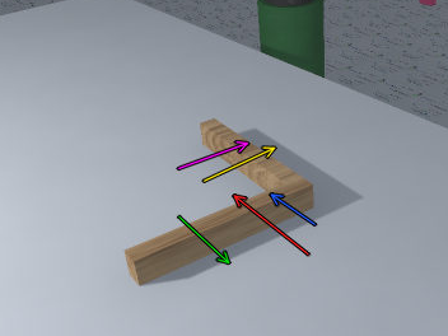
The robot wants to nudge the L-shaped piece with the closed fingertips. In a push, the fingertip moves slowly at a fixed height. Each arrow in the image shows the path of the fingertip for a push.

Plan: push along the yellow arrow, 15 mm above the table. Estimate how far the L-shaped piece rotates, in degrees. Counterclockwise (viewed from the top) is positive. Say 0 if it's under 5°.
-15

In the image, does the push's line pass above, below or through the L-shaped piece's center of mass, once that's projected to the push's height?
Above it

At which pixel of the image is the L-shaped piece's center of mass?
(237, 192)

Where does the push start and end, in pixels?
From (204, 181) to (274, 148)
